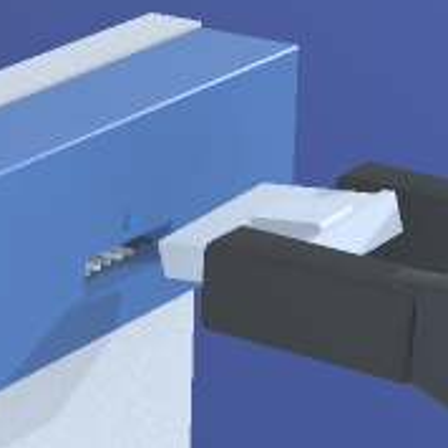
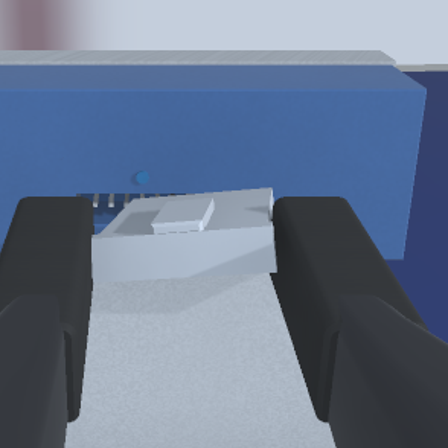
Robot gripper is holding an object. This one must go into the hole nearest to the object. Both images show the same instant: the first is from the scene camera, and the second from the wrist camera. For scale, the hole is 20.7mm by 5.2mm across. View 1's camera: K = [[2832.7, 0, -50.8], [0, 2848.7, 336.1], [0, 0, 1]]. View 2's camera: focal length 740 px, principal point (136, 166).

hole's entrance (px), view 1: (129, 259)
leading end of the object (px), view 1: (213, 229)
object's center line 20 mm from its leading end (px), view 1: (326, 242)
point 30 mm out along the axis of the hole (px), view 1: (329, 306)
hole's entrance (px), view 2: (142, 208)
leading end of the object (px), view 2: (203, 209)
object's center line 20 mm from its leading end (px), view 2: (183, 248)
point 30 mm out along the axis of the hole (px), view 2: (144, 310)
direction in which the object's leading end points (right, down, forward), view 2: [0.21, -0.18, 0.96]
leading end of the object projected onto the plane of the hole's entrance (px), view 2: (199, 190)
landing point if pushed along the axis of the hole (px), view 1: (166, 218)

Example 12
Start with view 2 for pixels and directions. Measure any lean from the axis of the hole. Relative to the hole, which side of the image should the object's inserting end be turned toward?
Left

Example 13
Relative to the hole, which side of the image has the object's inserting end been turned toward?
Right

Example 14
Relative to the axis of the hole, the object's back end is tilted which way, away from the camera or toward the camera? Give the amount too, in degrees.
toward, 11.2°

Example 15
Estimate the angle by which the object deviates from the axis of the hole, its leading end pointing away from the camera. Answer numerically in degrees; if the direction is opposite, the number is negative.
11.2

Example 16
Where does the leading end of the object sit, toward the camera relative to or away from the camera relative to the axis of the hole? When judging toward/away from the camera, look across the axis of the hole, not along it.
toward

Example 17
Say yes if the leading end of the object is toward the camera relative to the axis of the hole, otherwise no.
yes

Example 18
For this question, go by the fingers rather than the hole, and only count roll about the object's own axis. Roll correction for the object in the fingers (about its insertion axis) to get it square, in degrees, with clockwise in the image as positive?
7.5°

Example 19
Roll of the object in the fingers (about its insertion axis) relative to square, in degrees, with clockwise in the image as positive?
-7.5°

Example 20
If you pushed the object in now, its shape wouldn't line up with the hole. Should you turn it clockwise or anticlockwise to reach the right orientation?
Turn it clockwise.

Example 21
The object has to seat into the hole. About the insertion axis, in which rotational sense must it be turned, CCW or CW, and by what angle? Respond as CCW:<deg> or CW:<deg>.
CW:8.6

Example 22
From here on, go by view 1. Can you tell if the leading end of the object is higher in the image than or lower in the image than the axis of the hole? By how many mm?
higher, 6.3 mm
